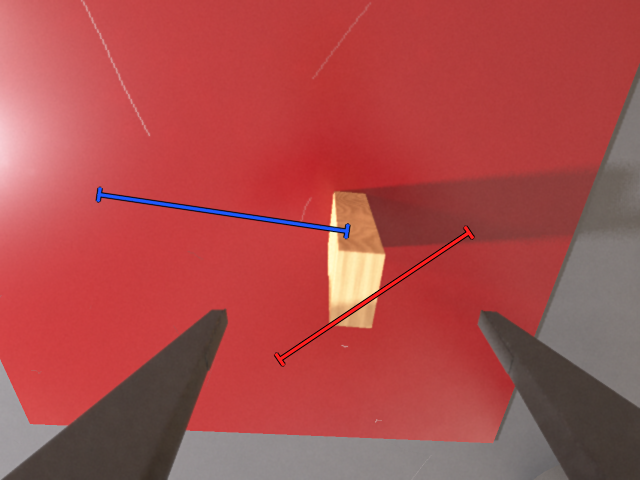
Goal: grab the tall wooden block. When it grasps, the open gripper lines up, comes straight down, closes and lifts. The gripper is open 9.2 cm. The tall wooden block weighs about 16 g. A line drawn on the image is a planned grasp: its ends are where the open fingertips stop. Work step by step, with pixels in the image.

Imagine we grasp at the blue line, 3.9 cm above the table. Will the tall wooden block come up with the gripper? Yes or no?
Open fingertips: (99, 194) and (346, 231)
Way in: a finger hits the tall wooden block at (352, 251).
Answer: No
